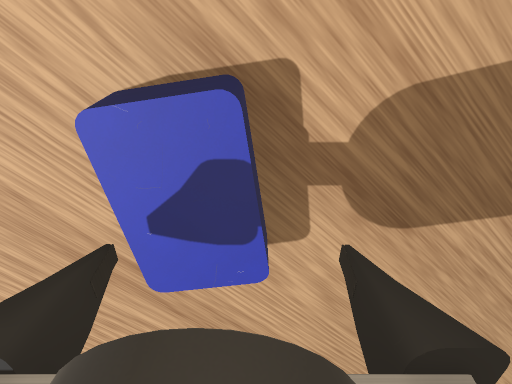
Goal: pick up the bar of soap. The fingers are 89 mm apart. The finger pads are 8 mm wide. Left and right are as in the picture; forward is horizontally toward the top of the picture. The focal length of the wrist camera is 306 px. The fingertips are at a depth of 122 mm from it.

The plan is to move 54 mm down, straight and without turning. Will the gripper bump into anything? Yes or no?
Yes

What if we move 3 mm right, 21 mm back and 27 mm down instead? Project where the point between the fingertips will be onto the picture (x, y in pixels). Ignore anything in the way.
[240, 247]

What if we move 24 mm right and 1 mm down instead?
[288, 251]

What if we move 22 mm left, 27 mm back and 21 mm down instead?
[189, 263]

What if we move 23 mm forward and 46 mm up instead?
[209, 310]

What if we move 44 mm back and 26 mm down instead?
[235, 281]

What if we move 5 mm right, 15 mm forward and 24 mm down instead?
[241, 188]
